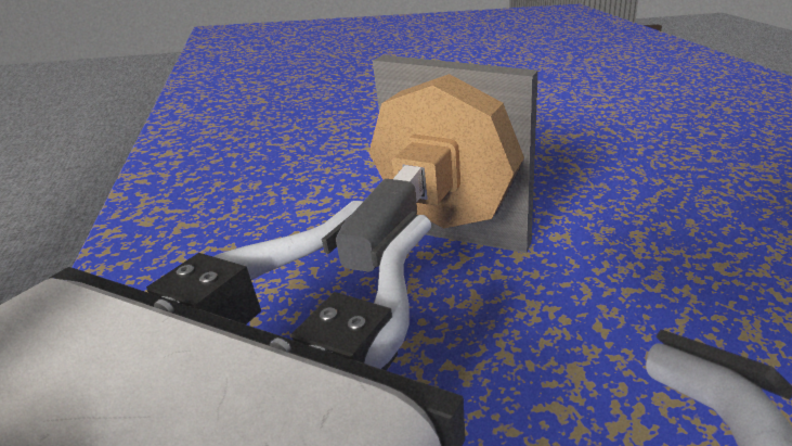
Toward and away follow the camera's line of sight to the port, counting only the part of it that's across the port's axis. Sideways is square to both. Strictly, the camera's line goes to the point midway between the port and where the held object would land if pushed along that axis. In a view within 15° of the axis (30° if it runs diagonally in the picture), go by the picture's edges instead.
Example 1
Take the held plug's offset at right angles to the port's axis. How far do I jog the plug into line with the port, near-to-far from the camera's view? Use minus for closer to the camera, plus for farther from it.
+1.2 mm

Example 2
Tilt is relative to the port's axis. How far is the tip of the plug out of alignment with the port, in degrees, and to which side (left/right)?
4 degrees, left

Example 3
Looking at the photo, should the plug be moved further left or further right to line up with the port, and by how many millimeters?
Further right, 1.1 mm

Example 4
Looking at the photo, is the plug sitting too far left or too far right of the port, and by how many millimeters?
Too far left, 1.1 mm

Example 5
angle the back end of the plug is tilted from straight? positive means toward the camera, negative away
+4°

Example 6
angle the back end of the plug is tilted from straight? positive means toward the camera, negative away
+4°

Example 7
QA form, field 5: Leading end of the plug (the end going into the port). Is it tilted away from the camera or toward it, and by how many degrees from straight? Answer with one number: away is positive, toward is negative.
4°
